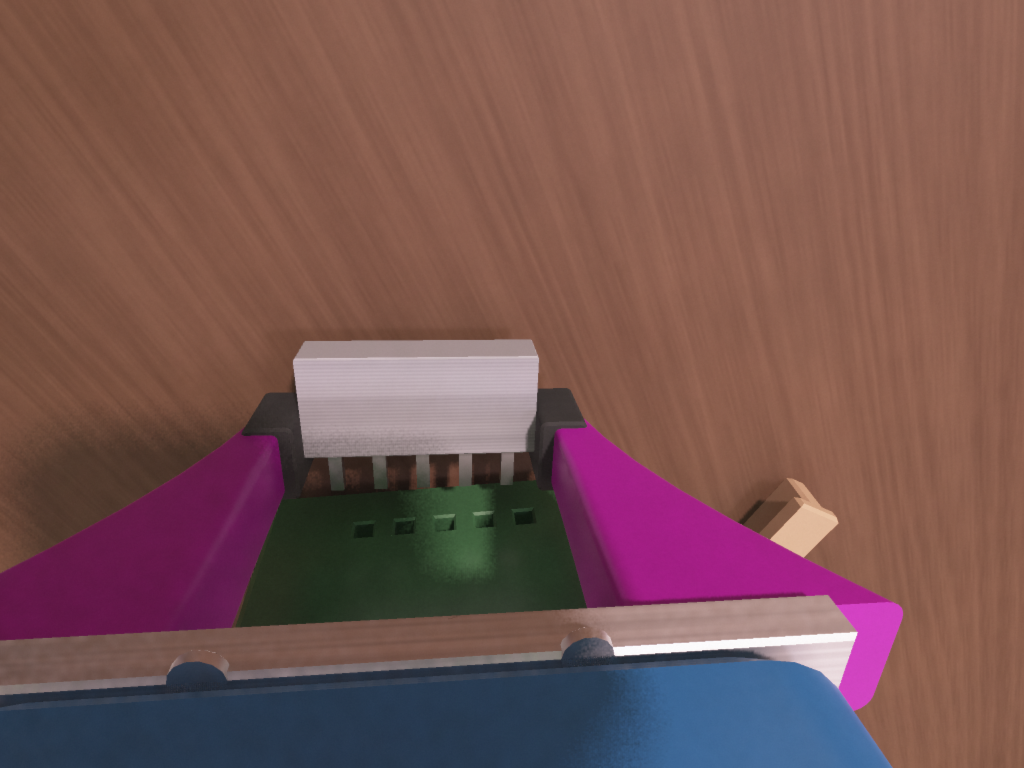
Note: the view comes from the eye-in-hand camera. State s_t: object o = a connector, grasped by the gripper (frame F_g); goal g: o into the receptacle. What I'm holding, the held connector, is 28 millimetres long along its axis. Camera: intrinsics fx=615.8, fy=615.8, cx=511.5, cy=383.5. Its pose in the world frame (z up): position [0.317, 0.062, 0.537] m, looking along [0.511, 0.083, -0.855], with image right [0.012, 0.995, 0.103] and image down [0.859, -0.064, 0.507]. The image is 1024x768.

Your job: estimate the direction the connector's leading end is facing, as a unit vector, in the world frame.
[0.99, -0.05, 0.12]

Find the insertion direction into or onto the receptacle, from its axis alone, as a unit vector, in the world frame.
[1.00, 0.00, 0.00]

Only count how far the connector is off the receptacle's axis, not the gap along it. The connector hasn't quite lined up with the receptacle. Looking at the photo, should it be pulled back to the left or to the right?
It should be pulled back to the right.

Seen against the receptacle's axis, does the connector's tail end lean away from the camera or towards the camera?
away

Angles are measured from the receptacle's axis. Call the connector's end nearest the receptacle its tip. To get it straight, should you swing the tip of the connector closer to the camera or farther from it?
farther

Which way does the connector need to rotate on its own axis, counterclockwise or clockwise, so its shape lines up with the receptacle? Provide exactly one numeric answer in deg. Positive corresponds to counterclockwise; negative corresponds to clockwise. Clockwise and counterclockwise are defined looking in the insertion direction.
0.0

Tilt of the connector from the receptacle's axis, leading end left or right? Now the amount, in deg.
left, 3.6°

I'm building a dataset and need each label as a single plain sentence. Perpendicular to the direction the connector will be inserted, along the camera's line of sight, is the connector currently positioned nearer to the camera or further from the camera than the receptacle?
It is positioned further from the camera.
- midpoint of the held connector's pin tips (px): (423, 484)
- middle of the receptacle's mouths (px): (444, 522)
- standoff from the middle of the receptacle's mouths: 9.5 mm
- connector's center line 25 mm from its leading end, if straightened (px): (411, 371)
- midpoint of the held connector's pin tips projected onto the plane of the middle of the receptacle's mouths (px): (427, 521)
